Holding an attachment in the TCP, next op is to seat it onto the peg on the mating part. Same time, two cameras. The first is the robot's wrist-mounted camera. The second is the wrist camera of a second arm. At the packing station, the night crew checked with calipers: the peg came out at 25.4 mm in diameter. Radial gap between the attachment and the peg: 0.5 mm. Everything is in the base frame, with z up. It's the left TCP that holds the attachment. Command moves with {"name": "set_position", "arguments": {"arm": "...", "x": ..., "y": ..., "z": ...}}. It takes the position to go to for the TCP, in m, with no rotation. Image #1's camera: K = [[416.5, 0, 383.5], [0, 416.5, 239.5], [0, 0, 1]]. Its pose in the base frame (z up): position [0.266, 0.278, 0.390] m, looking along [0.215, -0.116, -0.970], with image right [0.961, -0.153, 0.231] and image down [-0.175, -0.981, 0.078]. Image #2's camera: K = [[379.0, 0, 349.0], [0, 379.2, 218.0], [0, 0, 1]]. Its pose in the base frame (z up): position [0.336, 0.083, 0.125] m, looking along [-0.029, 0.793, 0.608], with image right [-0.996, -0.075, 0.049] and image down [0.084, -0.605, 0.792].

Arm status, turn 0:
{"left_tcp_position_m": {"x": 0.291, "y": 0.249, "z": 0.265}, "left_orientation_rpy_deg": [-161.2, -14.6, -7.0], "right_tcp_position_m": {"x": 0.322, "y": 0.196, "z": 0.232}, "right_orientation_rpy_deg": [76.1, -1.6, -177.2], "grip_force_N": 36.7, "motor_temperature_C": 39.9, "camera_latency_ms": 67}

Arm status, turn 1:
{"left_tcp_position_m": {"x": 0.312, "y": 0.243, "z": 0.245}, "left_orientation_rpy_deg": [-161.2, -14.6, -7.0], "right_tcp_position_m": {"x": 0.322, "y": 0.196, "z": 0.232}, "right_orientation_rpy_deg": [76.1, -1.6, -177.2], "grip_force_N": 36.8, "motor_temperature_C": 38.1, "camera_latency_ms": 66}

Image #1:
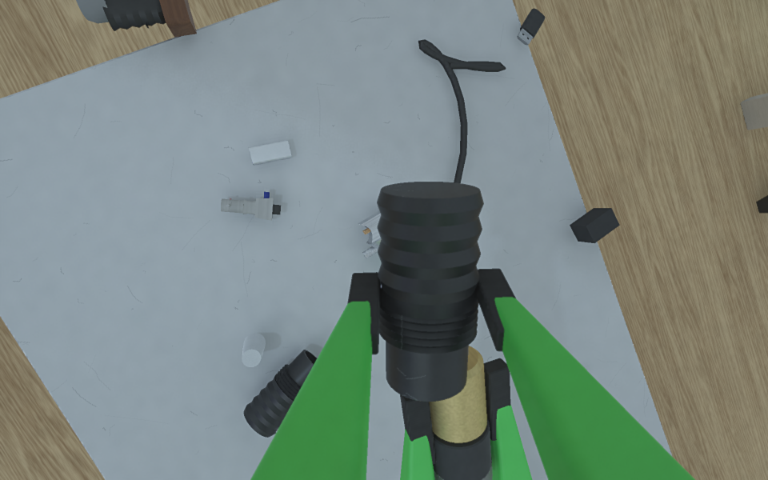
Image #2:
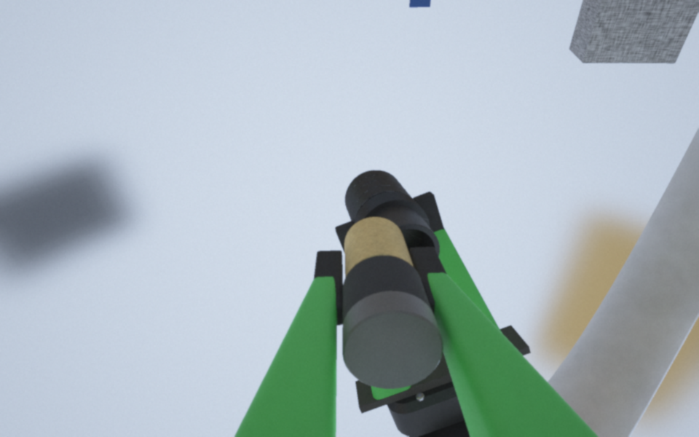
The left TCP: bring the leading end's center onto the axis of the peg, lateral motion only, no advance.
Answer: {"name": "set_position", "arguments": {"arm": "left", "x": 0.327, "y": 0.246, "z": 0.237}}
